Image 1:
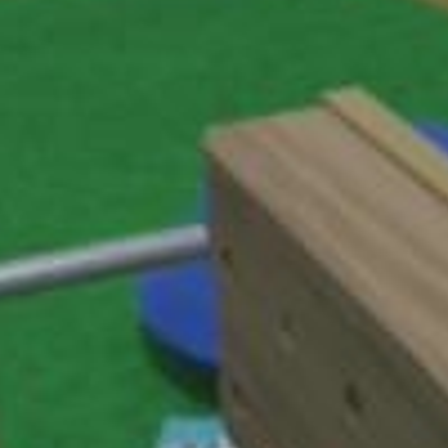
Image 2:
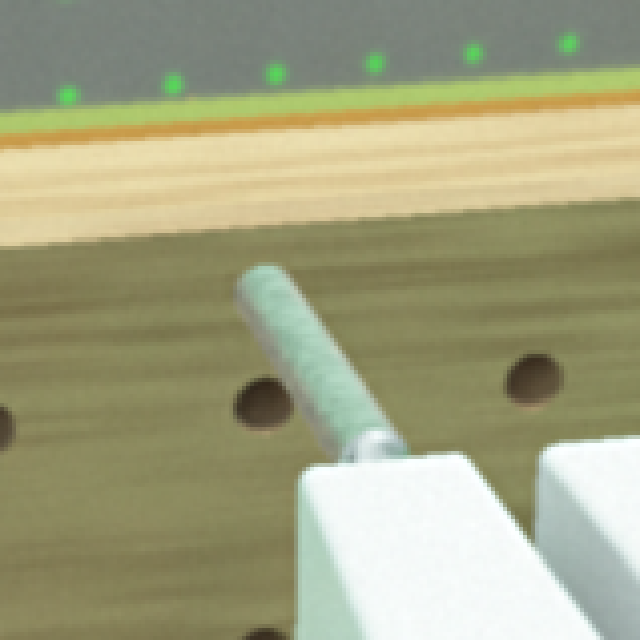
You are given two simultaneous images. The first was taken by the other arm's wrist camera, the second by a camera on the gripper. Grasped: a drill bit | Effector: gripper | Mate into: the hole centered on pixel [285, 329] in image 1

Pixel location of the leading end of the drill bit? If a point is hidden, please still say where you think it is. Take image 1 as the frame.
[206, 240]
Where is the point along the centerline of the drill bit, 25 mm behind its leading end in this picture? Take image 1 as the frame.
[31, 276]
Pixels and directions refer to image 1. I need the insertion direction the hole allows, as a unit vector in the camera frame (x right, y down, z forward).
[0.93, -0.23, 0.27]
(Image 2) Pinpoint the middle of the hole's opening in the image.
[264, 406]
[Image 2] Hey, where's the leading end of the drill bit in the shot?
[262, 291]
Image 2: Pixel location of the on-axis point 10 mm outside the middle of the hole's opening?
[293, 454]
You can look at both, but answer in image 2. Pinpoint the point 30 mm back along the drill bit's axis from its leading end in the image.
[365, 450]
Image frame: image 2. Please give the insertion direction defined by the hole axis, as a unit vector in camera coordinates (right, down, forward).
[-0.16, -0.30, 0.94]
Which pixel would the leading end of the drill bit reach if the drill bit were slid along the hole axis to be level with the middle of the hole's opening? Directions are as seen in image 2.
[233, 249]
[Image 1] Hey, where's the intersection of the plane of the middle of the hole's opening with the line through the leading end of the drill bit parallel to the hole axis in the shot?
[274, 227]
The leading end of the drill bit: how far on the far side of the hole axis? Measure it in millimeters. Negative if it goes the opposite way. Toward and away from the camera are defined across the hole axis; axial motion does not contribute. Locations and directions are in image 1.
-4
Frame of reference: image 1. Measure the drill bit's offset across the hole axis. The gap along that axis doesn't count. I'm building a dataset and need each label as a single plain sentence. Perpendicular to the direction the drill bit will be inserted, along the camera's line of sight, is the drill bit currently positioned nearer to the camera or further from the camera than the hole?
It is positioned nearer to the camera.
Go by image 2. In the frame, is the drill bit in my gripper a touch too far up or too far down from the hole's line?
up
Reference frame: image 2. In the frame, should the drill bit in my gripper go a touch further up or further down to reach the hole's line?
down
